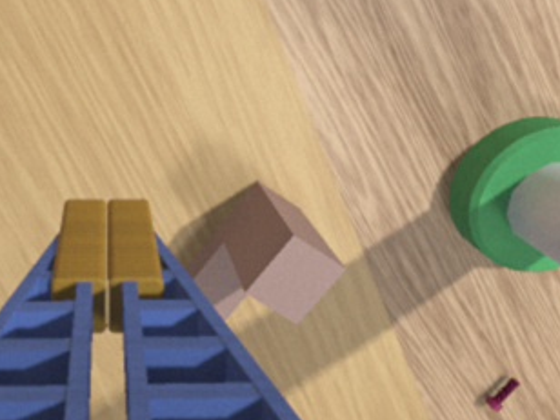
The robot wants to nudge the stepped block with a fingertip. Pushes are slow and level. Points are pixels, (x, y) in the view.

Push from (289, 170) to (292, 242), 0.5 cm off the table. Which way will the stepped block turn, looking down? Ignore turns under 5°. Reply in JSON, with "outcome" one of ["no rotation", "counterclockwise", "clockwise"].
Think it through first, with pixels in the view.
In the view, it goes mostly down.
The center of mass is at (260, 254). Projected to the push's height, it's at (250, 234).
The push's line passes right of the center of mass.
Pushing down, right of the center of mass, turns it clockwise.
Answer: {"outcome": "clockwise"}
